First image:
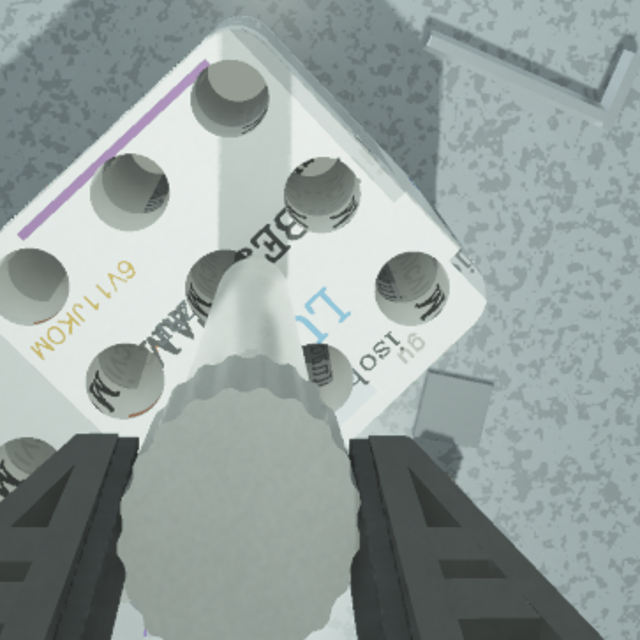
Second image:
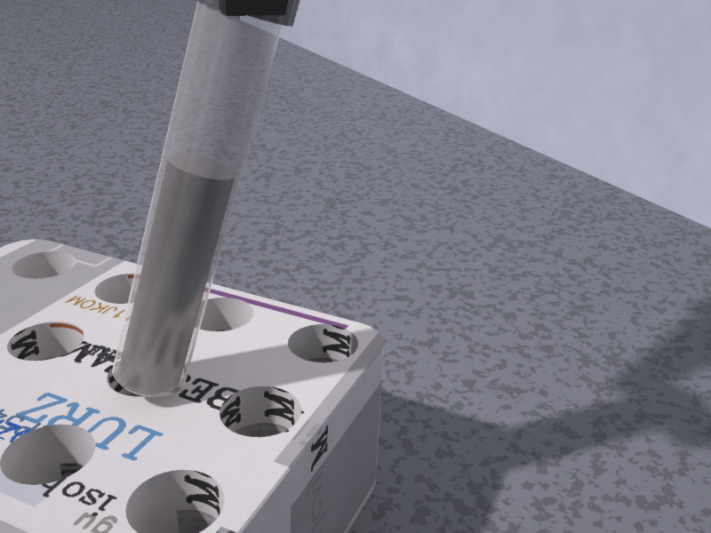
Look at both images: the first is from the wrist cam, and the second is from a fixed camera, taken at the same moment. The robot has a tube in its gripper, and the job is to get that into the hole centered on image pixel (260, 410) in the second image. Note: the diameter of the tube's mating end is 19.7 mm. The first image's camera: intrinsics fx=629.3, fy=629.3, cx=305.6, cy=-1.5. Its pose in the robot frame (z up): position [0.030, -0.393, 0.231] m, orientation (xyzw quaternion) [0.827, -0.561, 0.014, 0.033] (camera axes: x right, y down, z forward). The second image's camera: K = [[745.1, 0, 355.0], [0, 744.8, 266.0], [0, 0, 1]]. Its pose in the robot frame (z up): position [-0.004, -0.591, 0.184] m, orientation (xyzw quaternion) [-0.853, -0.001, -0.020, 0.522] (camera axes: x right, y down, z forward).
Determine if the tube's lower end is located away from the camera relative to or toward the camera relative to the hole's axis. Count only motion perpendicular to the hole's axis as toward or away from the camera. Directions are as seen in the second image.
away
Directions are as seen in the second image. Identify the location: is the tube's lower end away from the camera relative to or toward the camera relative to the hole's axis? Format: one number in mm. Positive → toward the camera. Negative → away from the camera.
-14
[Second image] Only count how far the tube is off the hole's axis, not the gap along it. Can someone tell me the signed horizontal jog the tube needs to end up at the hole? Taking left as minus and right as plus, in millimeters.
+29 mm
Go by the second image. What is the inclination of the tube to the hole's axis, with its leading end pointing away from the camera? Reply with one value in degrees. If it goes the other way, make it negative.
-2
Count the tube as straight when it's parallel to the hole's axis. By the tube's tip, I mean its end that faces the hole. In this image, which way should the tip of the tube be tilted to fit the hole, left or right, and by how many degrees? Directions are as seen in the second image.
Right, 17 degrees
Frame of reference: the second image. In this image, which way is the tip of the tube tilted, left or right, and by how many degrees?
Left, 17 degrees
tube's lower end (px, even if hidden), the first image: [253, 295]
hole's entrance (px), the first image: [322, 195]
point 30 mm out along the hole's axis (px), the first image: [333, 240]
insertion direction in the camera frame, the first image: [-0.06, -0.04, 1.00]
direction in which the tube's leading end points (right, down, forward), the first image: [-0.07, 0.25, 0.97]
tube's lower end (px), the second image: [148, 378]
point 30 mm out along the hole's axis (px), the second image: [258, 314]
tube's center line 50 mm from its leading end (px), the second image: [190, 212]
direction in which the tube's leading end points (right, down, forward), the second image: [-0.31, 0.89, 0.34]
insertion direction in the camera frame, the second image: [-0.04, 0.89, 0.45]
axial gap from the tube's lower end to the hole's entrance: 4 mm
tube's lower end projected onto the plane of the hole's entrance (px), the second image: [149, 389]
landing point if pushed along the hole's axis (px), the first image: [253, 288]
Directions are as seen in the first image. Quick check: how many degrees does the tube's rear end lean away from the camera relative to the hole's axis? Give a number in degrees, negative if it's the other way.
-17
